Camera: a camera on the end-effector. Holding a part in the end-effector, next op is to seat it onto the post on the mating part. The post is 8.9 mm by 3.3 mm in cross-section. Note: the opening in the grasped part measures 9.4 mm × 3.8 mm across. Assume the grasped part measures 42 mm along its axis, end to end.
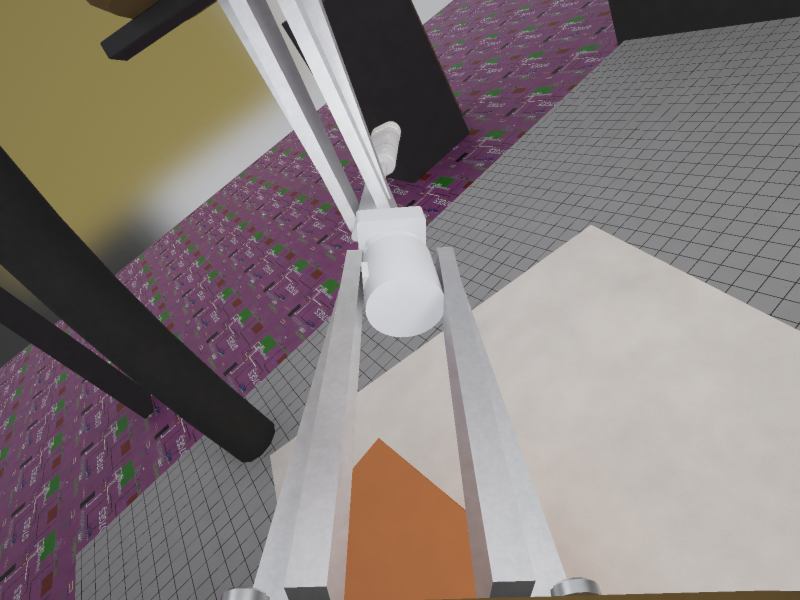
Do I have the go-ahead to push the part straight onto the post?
Not yet. Swing the part's rear end 9° left and 5° farther from the camera, pivoting on its leading end. Twist it 25° counterclockwise, as seen from its rear end. Move the part 8.1 mm left and 7.0 mm farther from the camera. Then push it straight on.

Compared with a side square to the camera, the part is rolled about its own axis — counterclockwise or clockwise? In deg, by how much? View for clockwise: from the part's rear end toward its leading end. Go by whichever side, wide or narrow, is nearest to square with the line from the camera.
Clockwise, 8°
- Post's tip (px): (363, 234)
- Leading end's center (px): (389, 229)
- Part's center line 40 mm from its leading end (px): (404, 302)
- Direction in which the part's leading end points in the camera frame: [-0.11, -0.57, 0.81]
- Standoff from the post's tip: 5.7 mm
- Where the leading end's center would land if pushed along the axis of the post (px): (390, 220)
